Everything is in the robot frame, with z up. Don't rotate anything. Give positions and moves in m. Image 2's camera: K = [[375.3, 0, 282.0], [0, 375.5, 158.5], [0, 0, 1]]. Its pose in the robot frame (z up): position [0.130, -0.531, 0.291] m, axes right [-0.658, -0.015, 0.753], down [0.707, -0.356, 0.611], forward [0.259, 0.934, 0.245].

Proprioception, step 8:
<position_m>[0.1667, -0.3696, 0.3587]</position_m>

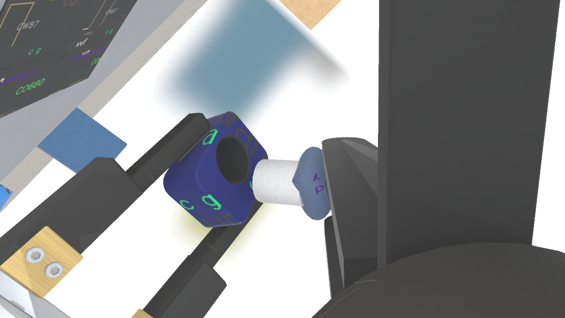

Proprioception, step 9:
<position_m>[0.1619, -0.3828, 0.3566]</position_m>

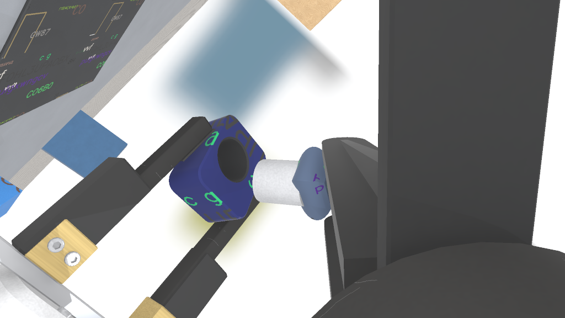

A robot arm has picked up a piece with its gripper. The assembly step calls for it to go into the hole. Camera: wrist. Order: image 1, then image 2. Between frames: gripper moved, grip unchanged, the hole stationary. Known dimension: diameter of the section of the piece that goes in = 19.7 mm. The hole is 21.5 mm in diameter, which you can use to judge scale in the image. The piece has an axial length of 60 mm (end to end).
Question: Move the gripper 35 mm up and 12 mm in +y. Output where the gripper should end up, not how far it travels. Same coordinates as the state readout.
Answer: [0.1619, -0.3708, 0.3916]
